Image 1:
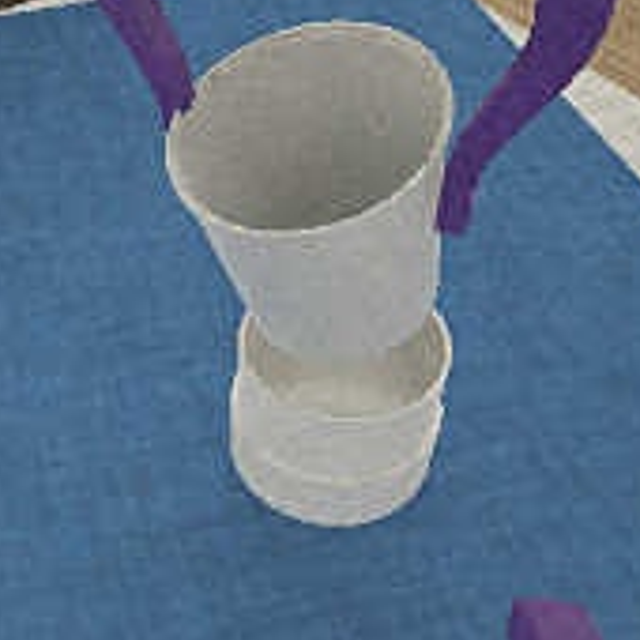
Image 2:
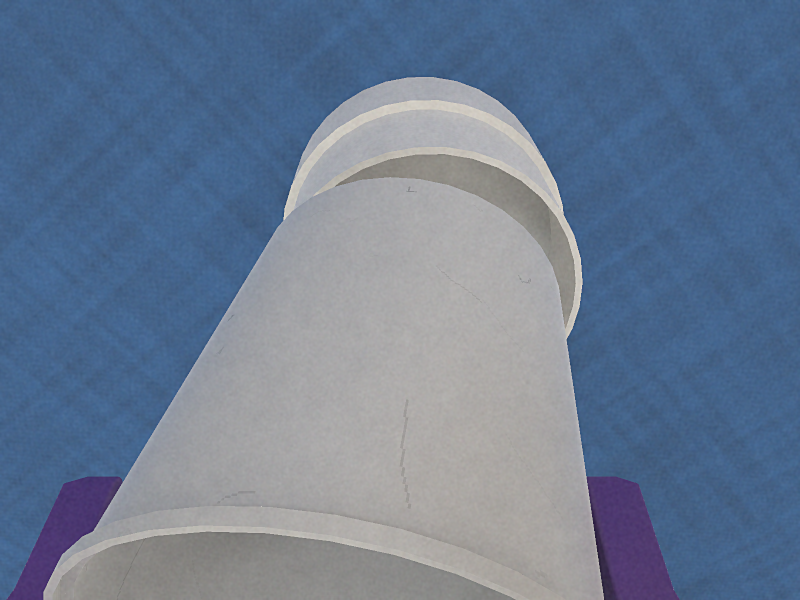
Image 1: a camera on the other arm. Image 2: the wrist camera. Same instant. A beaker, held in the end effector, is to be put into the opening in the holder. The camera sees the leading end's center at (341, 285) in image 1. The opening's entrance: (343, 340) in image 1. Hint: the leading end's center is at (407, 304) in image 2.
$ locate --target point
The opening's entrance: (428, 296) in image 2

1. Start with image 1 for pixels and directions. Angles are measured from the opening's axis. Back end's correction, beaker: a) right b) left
a

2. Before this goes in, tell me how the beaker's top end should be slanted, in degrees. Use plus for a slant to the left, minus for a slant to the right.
-12°

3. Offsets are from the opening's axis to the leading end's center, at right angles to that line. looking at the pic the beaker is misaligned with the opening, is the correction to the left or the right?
to the right

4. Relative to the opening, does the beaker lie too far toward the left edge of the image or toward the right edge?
It lies too far toward the left edge.

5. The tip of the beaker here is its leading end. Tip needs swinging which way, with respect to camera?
Toward the camera.

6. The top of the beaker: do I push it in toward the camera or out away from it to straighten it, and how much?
Out away from the camera, 12 degrees

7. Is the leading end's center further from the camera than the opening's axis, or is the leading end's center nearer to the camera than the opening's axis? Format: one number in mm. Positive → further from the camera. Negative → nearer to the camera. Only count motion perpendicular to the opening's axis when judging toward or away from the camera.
7.3
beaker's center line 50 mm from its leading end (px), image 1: (313, 167)
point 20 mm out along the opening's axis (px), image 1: (351, 291)
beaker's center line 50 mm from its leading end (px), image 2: (355, 560)
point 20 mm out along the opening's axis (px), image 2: (433, 348)
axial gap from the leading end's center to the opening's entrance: 15.1 mm
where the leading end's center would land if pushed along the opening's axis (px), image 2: (406, 267)
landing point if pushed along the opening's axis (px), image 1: (336, 321)
